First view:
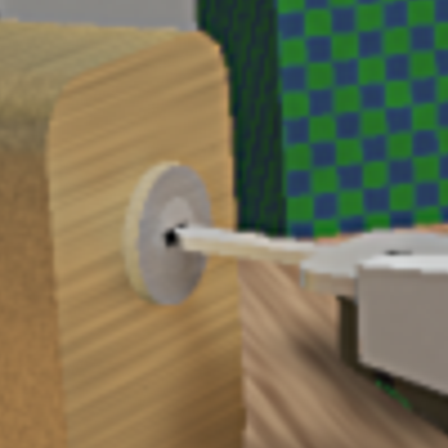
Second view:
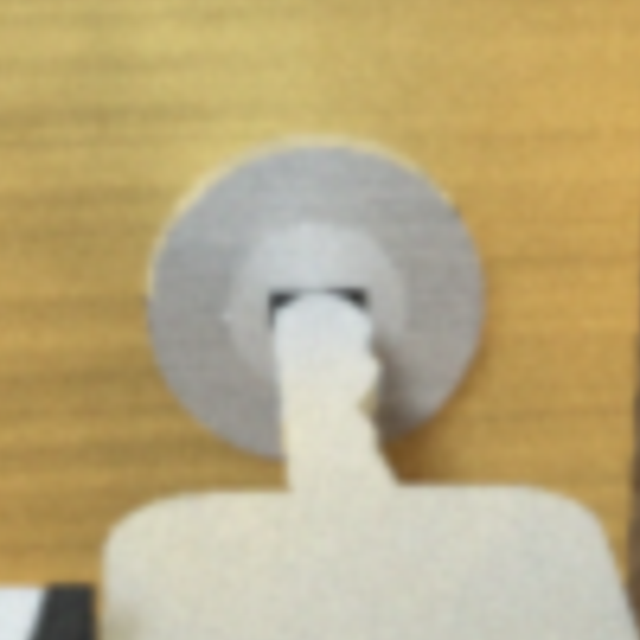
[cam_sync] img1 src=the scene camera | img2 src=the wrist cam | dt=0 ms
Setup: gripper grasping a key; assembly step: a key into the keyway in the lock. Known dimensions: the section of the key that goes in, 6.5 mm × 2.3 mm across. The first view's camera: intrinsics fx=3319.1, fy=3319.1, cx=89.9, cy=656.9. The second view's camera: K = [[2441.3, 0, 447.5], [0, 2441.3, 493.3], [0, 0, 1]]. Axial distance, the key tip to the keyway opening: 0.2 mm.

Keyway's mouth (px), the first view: (175, 235)
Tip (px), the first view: (177, 235)
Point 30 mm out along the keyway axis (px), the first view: (331, 250)
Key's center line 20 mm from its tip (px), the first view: (276, 249)
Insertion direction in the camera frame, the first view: [-0.83, -0.15, 0.53]
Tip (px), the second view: (320, 310)
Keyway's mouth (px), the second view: (317, 308)
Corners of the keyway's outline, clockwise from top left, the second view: (267, 292), (367, 287), (367, 325), (268, 329)
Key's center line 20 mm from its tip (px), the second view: (338, 433)
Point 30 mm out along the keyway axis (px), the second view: (375, 495)
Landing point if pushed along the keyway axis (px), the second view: (319, 309)
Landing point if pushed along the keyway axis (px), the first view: (175, 235)
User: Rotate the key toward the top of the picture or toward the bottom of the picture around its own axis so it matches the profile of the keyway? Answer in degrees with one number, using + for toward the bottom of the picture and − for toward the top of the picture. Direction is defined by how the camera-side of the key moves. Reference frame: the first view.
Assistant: 0.0
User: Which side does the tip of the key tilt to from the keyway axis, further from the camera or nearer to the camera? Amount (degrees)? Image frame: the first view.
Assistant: 2.9° further
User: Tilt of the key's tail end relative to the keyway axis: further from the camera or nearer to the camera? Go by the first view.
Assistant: Nearer
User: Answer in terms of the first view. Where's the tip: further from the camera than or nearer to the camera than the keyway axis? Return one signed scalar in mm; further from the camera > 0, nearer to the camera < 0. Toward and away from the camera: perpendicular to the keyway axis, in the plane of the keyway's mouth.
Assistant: 0
